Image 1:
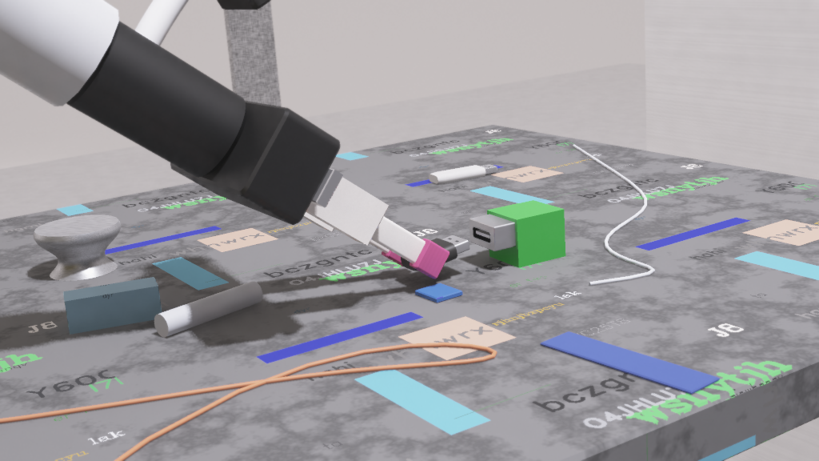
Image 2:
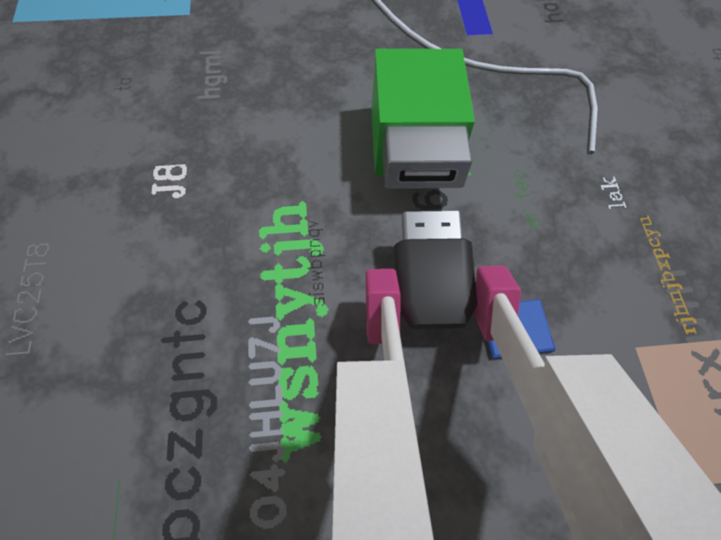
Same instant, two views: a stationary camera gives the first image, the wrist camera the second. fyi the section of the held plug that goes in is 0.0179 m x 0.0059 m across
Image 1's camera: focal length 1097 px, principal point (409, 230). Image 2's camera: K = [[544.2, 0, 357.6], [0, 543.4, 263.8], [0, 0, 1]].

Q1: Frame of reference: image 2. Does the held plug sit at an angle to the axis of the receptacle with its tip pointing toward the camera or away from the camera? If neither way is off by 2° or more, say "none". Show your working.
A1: Tip at (430, 214)
30 mm back along its center line: (436, 308)
If it were straight, that would be at (440, 303)
The difference has a component of 5.9 px away from the camera
At about 1.34 px/mm, that's 5.9 / 1.34 = 4.4 mm
Its tail end leans asin(4.4 / 30) = 8° that way, so its tip points toward the camera
Answer: Toward
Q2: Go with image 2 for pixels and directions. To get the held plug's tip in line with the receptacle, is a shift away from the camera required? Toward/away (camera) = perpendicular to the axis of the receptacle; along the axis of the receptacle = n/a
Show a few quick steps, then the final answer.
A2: Image 2: tip at (430, 214), receptacle at (427, 175)
Image 1: tip at (461, 242), receptacle at (481, 234)
Let g be the gap along the axis, d the offset away from image 2's camera, and s the offset to the right in image 2
s ≈ -0.3 mm
In image 2 it looks 12.1 mm out along the axis: 0.81 g + 0.59 d = 12.1
In image 1 it looks 1.4 mm across the axis (down is positive): 0.99 d + 0.12 s = 1.4
Solving: g = 13.9 mm, d = 1.5 mm
Answer: No
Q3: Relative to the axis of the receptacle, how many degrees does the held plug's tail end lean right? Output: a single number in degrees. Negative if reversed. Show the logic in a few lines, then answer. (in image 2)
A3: Tip at (430, 214)
30 mm back along its center line: (436, 308)
If it were straight, that would be at (440, 303)
The difference has a component of 3.8 px left
At about 3.49 px/mm, that's 3.8 / 3.49 = 1.1 mm
Its tail end leans asin(1.1 / 30) = 2° that way, so its tip points right
Answer: -2
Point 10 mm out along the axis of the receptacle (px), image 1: (466, 238)
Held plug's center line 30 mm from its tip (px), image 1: (416, 260)
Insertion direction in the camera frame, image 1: [0.87, -0.19, 0.46]
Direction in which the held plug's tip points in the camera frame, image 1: [0.85, -0.33, 0.41]
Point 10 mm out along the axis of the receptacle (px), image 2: (430, 201)
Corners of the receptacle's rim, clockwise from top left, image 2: (400, 169), (457, 169), (453, 181), (398, 181)
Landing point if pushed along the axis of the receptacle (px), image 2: (426, 178)
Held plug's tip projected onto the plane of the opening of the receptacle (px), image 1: (481, 237)
